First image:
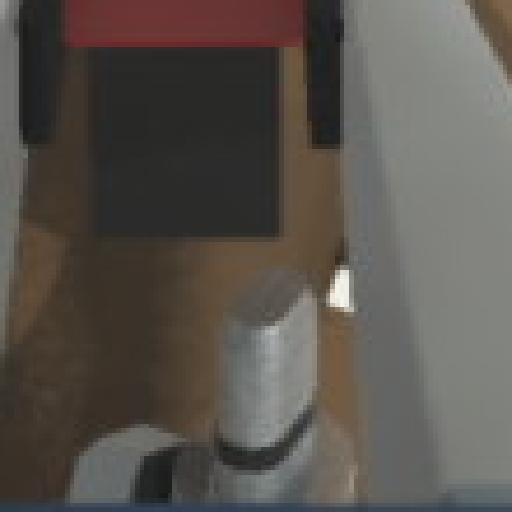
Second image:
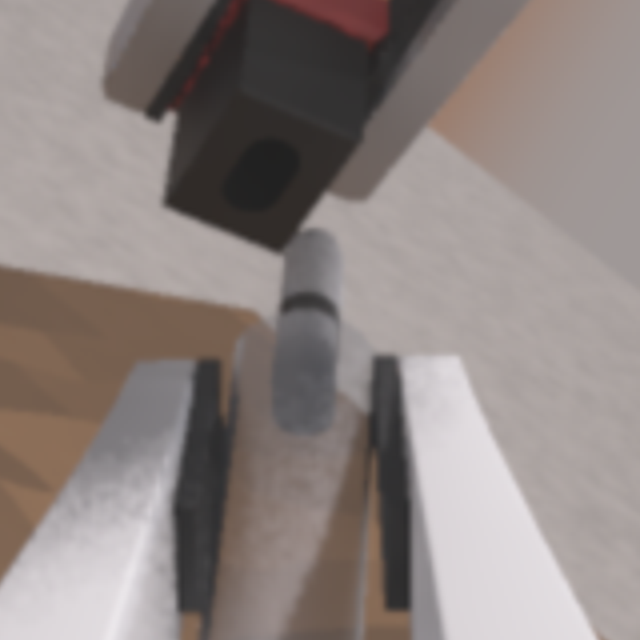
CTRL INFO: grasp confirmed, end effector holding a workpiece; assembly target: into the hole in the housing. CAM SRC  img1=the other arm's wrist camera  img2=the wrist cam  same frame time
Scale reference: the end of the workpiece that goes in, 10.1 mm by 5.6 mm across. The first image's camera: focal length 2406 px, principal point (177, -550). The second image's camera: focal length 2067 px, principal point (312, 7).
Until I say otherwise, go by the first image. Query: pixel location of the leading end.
(267, 296)
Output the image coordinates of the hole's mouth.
(189, 169)
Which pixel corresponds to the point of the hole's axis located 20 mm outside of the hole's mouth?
(191, 392)
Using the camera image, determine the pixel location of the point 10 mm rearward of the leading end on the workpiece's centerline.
(265, 406)
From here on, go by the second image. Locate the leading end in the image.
(315, 257)
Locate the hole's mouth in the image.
(261, 176)
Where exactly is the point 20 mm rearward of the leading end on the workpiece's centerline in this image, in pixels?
(301, 412)
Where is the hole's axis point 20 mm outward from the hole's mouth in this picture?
(246, 318)
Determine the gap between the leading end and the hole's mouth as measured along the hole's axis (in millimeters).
10.1
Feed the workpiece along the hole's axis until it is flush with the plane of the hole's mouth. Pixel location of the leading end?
(320, 188)
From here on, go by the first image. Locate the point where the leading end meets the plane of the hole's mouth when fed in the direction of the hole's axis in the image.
(267, 181)
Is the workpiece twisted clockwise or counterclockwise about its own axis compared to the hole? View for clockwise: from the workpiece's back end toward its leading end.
Counterclockwise
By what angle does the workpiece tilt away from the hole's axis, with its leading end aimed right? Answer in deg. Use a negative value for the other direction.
+1.1
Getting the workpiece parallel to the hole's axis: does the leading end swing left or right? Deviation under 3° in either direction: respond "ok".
ok
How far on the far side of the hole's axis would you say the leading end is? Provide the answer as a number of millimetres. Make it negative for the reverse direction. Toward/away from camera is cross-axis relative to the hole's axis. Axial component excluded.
-1.6
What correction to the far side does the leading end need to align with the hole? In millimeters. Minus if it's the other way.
+1.6
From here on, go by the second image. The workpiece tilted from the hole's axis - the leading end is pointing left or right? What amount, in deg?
1.1° right
